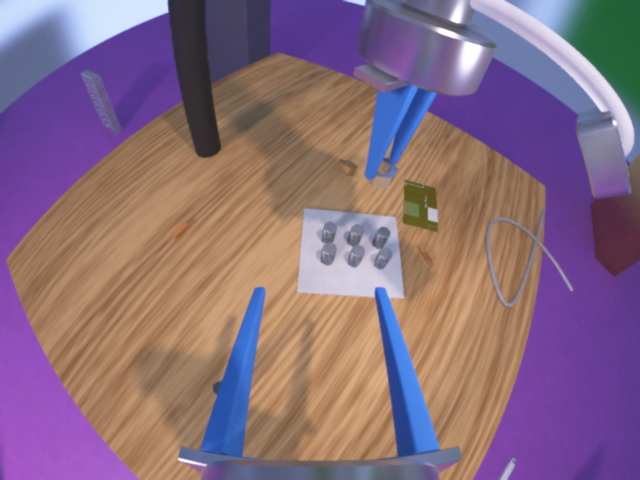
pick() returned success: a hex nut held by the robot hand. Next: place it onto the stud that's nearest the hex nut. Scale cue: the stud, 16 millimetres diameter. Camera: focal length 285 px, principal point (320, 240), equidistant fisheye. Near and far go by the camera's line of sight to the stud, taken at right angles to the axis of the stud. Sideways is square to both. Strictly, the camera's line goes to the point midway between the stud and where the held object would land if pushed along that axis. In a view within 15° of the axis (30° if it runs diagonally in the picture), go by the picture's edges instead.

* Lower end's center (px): (378, 177)
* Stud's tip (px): (357, 229)
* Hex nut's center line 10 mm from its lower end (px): (381, 169)
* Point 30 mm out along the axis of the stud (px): (363, 214)
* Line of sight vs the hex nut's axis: 47°
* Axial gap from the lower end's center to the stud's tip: 87.6 mm
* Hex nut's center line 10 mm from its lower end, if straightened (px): (381, 169)
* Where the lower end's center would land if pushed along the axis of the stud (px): (359, 228)

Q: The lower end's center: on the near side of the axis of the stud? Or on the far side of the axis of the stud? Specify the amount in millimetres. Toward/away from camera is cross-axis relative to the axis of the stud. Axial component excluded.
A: Far side, 2.1 mm

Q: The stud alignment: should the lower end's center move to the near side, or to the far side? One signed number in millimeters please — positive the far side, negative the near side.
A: -2.1
